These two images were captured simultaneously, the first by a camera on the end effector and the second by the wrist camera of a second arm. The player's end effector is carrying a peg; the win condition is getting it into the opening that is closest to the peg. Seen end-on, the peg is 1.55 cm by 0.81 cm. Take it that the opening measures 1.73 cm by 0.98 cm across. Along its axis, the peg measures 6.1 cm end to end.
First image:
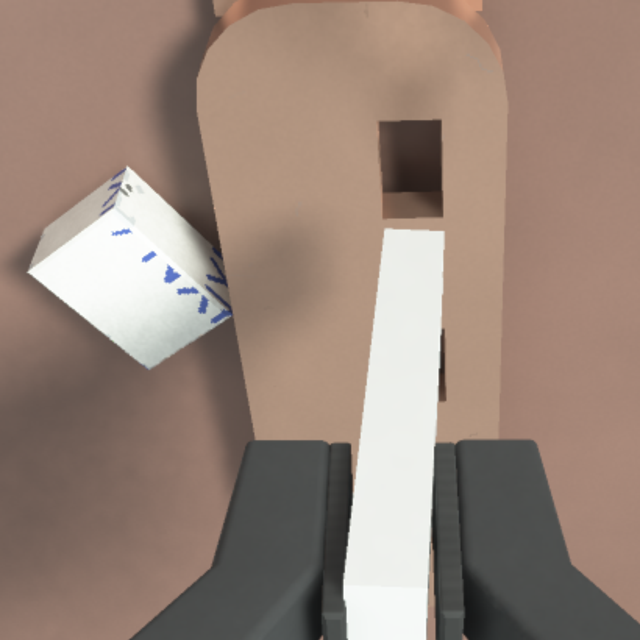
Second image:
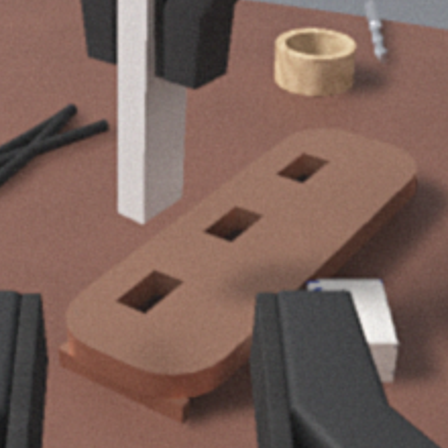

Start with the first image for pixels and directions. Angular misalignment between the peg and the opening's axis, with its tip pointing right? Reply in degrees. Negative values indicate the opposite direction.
3
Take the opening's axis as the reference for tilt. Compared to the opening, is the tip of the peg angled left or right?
Right.
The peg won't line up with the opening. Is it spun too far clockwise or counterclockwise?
It's spun 2° too far clockwise.
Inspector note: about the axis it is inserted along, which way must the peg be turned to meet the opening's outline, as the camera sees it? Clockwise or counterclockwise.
counterclockwise
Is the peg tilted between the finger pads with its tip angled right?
yes
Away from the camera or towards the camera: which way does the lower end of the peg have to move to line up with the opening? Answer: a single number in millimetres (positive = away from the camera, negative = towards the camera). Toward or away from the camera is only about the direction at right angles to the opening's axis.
-2
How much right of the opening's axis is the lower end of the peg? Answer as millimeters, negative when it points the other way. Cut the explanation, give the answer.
0
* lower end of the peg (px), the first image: (413,276)
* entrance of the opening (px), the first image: (411,170)
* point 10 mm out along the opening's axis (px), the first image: (411,206)
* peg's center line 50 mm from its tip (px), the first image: (392,550)
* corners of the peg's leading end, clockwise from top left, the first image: (384,228), (444,231), (441,321), (385,319)
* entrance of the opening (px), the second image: (150,291)
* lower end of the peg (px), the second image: (150,204)
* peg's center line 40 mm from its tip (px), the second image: (153,59)
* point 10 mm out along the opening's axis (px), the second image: (148,259)
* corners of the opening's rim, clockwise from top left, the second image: (114,301), (154,269), (184,281), (145,314)
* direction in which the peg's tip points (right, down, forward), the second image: [-0.05, 0.80, 0.60]
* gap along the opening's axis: 26 mm
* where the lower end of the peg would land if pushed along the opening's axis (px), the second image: (153,288)
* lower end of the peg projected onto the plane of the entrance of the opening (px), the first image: (411,179)
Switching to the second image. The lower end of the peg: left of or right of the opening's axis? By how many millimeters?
right, 1 mm
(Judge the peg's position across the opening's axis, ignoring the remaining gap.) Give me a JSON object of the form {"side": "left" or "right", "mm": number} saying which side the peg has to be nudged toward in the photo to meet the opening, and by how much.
{"side": "left", "mm": 1}
